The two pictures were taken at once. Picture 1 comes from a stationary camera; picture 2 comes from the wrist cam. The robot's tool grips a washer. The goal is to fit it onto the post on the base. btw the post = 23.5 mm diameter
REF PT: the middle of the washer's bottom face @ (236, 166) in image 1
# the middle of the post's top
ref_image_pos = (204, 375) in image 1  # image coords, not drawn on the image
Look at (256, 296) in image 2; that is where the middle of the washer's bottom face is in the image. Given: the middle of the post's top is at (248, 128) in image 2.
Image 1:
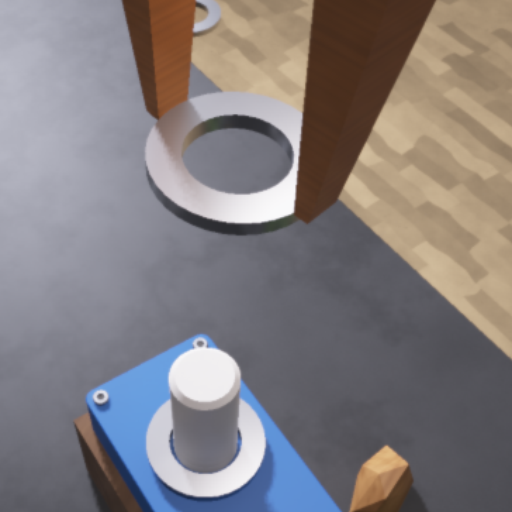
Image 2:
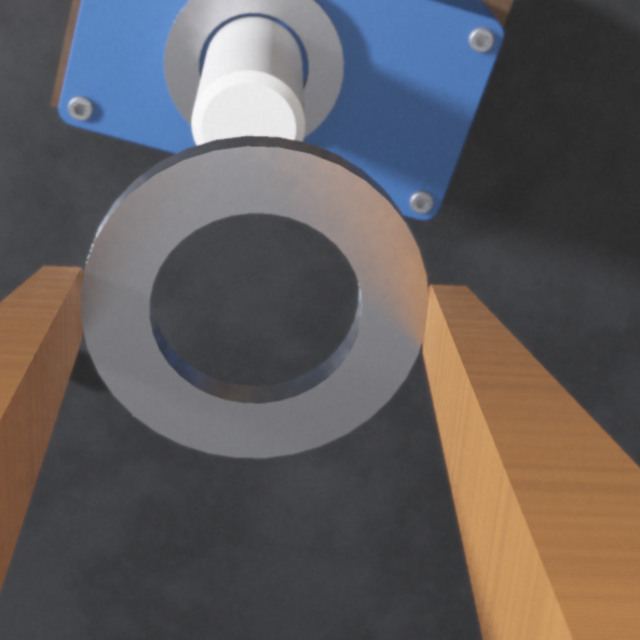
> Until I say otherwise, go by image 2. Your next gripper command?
Shift the washer 3.1 mm to the left and 8.4 mm further from the camera. Then push it straight on.

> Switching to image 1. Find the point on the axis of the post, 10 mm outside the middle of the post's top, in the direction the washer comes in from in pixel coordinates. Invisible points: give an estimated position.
(204, 358)

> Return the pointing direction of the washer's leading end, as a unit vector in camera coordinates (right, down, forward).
[-0.04, 0.60, 0.80]

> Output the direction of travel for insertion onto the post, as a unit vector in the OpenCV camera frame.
[0.00, 0.60, 0.80]

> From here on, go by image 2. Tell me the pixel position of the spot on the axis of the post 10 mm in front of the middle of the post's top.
(247, 145)

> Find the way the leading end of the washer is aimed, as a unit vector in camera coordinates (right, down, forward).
[-0.07, -0.40, 0.92]

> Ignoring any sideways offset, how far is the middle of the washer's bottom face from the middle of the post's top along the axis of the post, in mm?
90.4 mm

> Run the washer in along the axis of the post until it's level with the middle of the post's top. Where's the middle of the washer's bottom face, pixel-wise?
(266, 90)

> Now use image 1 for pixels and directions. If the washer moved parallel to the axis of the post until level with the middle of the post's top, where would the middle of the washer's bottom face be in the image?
(229, 365)
